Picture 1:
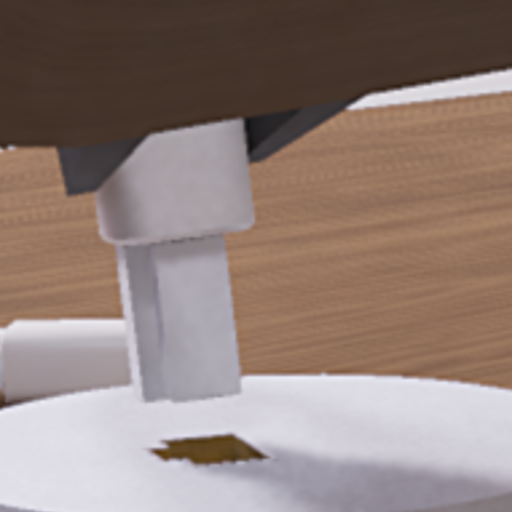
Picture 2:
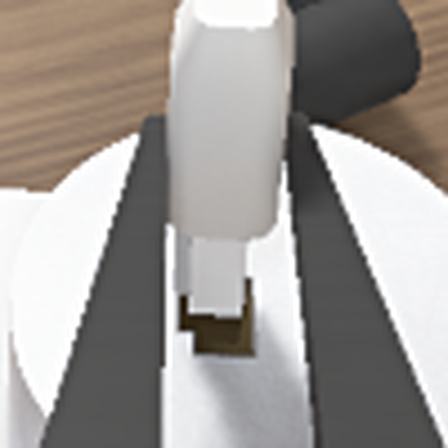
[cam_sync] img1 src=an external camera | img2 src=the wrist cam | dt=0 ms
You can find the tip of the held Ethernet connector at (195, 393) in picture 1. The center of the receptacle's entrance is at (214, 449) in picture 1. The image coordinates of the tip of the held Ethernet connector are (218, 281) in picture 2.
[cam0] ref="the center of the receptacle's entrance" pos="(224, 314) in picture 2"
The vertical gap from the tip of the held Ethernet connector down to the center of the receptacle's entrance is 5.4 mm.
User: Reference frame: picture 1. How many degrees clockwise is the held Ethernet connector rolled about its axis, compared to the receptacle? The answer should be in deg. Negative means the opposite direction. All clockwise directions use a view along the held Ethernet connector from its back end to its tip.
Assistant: 5

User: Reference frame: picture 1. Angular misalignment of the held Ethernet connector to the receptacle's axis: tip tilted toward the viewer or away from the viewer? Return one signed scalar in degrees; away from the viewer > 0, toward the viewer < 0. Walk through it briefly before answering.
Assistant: If it were straight, the held Ethernet connector would be seen about 79° from end-on
It's seen about 83° from end-on
Its back end leans 83 - 79 = 4° away from the viewer, so its tip points toward the viewer
So: -4

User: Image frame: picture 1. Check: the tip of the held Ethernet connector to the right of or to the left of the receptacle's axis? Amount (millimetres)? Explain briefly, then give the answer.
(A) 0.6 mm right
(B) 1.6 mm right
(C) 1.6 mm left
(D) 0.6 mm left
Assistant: Tip at (195, 393), receptacle at (214, 449)
Gap along the axis ≈ 5.4 mm
Pushed straight in, it lands at (197, 448)
Its miss has a component of 17.0 px to the left
Scale that way ≈ 10.51 px/mm
Offset = 17.0 / 10.51 = 1.6 mm
So: C

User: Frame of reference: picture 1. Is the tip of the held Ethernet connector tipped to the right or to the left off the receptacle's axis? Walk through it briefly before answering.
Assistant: Tip at (195, 393)
20 mm back along its center line: (170, 180)
If it were straight, that would be at (188, 180)
The difference has a component of 18.1 px to the left
At about 10.8 px/mm, that's 18.1 / 10.8 = 1.7 mm
Its back end leans asin(1.7 / 20) = 5° that way, so its tip points to the right
So: right
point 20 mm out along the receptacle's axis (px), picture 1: (207, 239)
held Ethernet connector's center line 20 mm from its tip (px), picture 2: (225, 165)
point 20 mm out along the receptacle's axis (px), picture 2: (242, 214)
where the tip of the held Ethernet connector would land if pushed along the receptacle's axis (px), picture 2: (213, 306)
